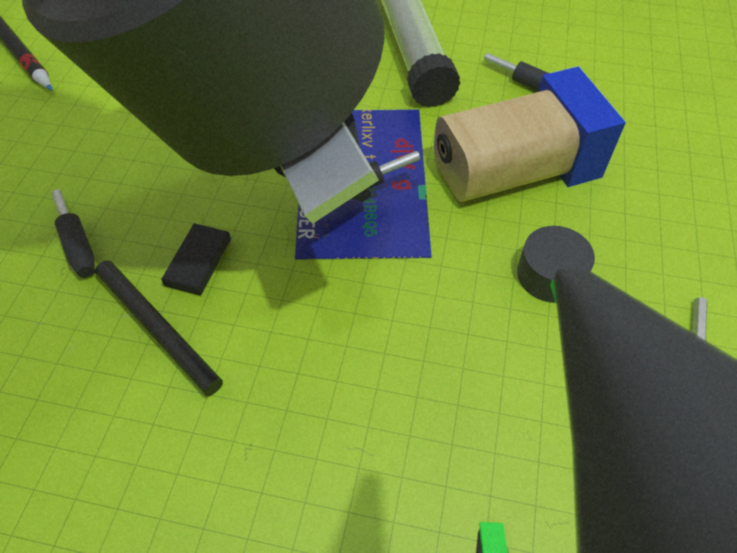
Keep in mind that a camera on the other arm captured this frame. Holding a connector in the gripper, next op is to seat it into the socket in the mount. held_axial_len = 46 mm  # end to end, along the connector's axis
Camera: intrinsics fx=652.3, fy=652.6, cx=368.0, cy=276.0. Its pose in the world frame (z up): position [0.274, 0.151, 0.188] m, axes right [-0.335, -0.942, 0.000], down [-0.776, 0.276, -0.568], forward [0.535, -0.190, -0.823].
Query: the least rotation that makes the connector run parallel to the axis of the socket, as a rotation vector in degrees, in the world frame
[7, 0, -4]

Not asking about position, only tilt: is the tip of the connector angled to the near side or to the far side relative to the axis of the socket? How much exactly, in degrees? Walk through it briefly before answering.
If it were straight, the connector would be seen about 72° from end-on
It's seen about 75° from end-on
Its rear end leans 75 - 72 = 3° to the far side, so its tip points to the near side
So: near side, 3°

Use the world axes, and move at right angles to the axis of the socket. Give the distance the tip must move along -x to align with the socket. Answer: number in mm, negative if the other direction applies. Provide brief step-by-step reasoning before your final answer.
Move toward the bottom of the picture ≈ 0.0 mm, along [-0.74, 0.00, -0.67]
Move to the far side ≈ 0.0 mm, along [0.67, 0.00, -0.74]
x: 0.0 × -0.74 + 0.0 × 0.67 = 0.0 mm
So: 0.0

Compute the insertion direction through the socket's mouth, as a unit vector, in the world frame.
[0.00, -1.00, 0.00]

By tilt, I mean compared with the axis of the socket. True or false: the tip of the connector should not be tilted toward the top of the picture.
True

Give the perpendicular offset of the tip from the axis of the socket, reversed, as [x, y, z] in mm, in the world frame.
[0.0, 0.0, 0.0]
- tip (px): (419, 155)
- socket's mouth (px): (442, 149)
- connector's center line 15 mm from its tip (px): (385, 168)
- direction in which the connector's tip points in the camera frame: [0.91, -0.40, 0.12]
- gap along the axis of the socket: 10.4 mm
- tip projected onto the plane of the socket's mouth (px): (442, 148)
